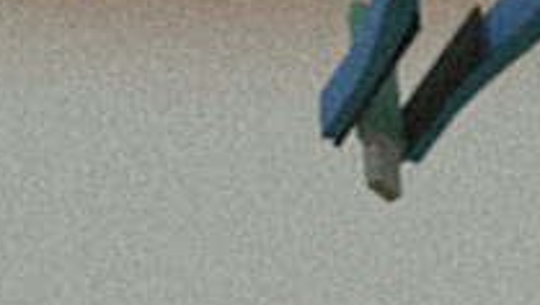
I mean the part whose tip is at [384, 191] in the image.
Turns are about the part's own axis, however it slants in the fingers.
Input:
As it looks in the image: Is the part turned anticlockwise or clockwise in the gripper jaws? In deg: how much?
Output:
clockwise, 25°
